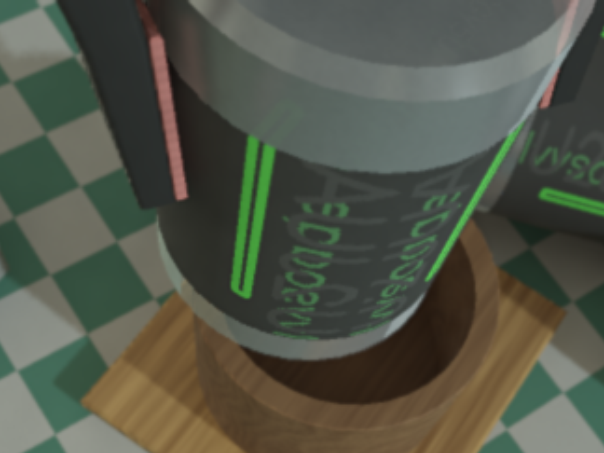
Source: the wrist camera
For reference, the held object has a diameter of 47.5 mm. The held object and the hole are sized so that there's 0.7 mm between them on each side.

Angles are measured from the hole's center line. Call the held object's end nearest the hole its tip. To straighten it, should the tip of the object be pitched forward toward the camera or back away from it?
The tip should be pitched back away from the camera.
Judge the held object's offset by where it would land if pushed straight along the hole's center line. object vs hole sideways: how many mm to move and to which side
10.8 mm, right
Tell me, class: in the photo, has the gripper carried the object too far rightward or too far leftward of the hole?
It has carried it too far leftward.
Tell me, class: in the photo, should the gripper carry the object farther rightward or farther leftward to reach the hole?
It should carry it farther rightward.
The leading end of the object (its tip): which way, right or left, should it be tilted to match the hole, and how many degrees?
Right, 2°
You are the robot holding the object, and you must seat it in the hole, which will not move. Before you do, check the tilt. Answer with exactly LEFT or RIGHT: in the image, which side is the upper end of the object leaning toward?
RIGHT
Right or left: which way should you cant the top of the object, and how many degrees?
Left, 2 degrees
